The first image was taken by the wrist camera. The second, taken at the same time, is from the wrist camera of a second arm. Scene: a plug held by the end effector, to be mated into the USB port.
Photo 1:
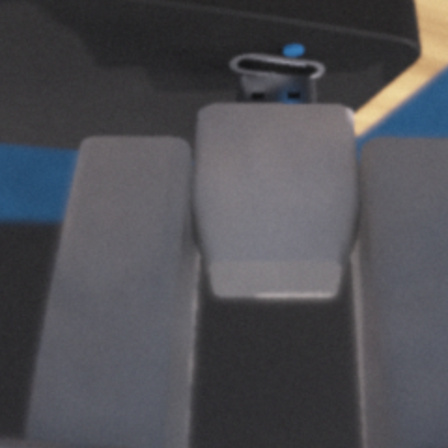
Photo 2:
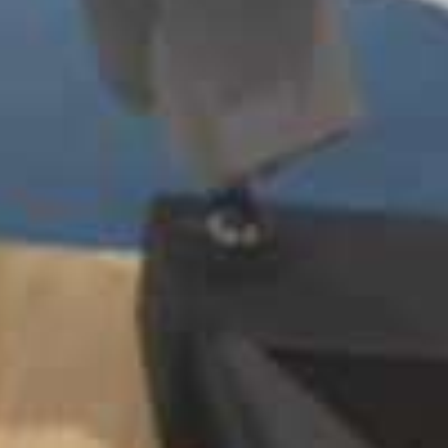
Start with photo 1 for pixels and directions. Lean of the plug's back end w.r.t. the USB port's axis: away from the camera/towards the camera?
Towards
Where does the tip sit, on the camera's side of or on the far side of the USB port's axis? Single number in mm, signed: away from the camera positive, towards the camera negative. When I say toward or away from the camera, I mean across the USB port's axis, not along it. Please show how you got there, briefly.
Photo 1: tip at (276, 82), USB port at (277, 67)
Photo 2: tip at (236, 216), USB port at (232, 229)
Let g be the gap along the axis, d the offset away from photo 1's camera, and s the offset to the right in photo 1
s ≈ -0.2 mm
In photo 1 it looks 1.6 mm out along the axis: 0.9 g + 0.44 d = 1.6
In photo 2 it looks 0.2 mm across the axis (right is positive): 0.86 d - 0.51 s = 0.2
Solving: g = 1.7 mm, d = 0.1 mm
Final answer: +0.1
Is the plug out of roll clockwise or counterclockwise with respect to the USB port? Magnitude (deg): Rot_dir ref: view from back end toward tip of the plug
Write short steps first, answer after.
Across its tip, its midline runs from (237, 82) to (314, 82)
Matched to the USB port, that would run from (239, 72) to (312, 92)
So it's rolled about 20° counterclockwise
Final answer: Counterclockwise, 20 deg
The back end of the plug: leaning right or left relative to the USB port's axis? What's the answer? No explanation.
Left
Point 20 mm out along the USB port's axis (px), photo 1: (285, 251)
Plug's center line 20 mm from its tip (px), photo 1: (275, 237)
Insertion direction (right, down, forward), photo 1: [-0.05, -0.94, 0.34]
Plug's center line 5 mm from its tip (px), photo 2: (227, 179)
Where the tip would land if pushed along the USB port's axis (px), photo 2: (234, 230)
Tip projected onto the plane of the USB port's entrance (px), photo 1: (275, 67)
